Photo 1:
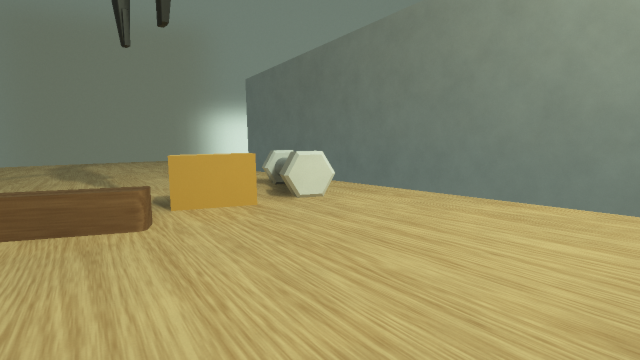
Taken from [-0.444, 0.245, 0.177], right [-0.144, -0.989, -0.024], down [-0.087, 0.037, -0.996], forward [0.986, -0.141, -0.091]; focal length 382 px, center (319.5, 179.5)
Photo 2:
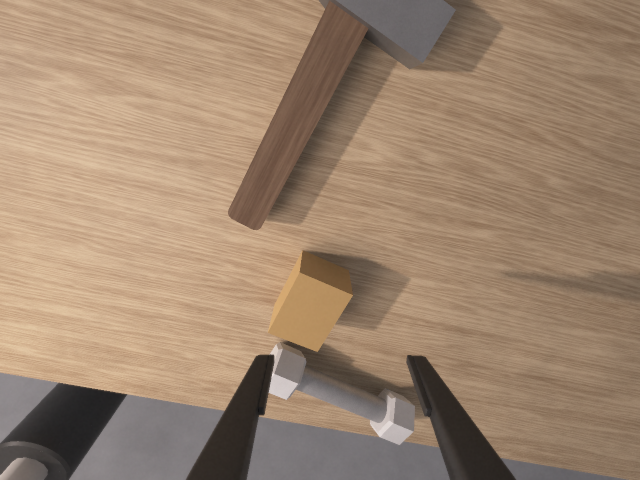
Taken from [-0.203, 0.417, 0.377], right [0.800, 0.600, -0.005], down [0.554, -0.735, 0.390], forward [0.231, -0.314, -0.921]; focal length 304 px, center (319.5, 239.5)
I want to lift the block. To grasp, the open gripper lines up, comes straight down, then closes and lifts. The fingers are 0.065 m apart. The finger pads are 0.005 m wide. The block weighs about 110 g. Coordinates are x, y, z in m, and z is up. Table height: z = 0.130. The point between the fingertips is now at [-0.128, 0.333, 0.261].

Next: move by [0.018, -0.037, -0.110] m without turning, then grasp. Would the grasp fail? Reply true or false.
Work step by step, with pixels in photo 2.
Open fingertips: [286, 299] and [360, 299]
Their height above the table: 0.021 m
Way in: a finger hits the block at [281, 314].
Answer: true

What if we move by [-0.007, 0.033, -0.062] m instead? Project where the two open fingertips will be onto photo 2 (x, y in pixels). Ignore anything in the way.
[307, 248] and [408, 248]

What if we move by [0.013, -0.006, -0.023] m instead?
[292, 344] and [404, 345]

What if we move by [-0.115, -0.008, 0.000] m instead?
[32, 240] and [188, 241]

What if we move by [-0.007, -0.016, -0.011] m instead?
[250, 355] and [371, 355]

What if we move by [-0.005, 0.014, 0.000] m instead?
[282, 333] and [419, 334]

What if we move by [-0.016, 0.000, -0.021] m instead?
[255, 314] and [374, 314]

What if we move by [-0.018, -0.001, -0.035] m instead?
[255, 299] and [366, 300]

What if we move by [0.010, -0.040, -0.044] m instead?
[263, 351] and [359, 352]
